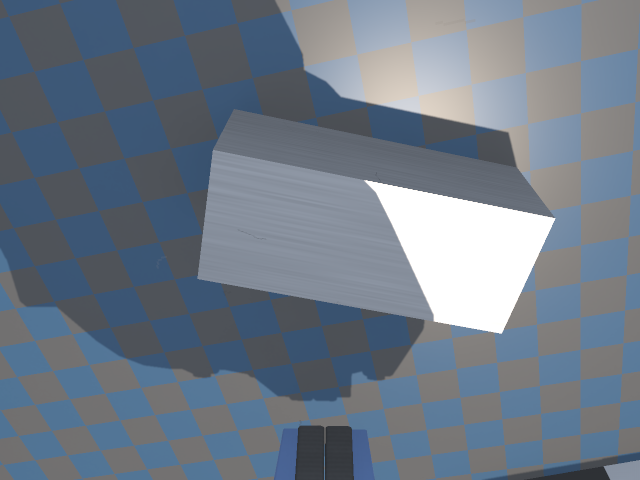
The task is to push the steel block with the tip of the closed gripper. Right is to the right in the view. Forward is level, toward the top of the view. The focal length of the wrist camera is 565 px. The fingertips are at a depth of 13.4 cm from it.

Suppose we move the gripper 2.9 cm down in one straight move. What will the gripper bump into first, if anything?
The table

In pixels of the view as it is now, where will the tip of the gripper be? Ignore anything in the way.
[325, 366]

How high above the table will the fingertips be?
-1.0 cm

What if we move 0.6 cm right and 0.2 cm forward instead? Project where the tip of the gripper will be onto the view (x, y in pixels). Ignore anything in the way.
[350, 443]
